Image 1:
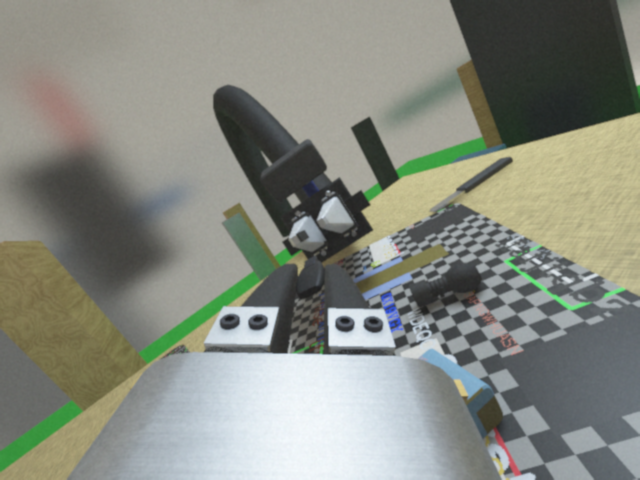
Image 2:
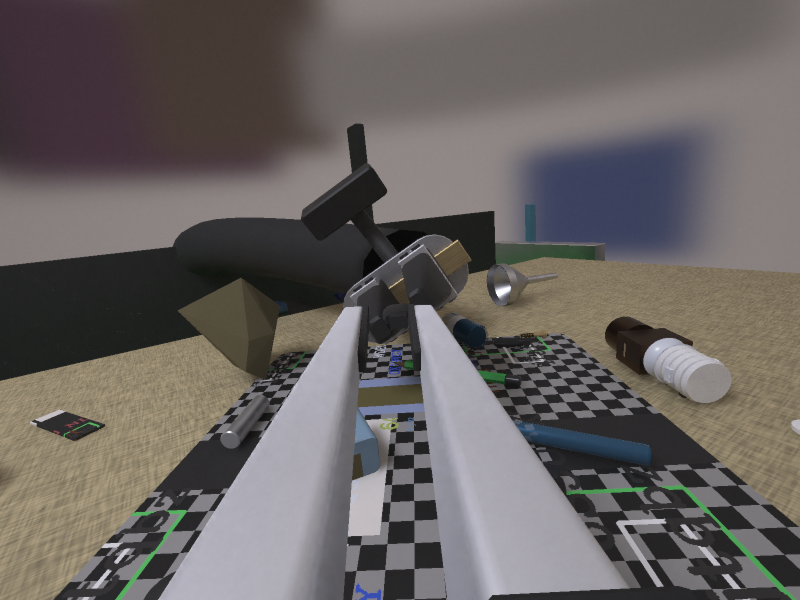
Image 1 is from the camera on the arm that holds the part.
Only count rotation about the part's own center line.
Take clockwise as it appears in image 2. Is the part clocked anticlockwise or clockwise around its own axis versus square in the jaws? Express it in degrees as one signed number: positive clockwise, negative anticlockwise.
30

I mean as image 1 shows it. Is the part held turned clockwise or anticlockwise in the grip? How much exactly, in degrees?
30° anticlockwise

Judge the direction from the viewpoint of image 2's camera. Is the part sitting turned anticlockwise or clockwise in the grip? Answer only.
clockwise

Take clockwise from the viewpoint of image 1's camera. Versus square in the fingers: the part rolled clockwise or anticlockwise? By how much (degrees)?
30° anticlockwise
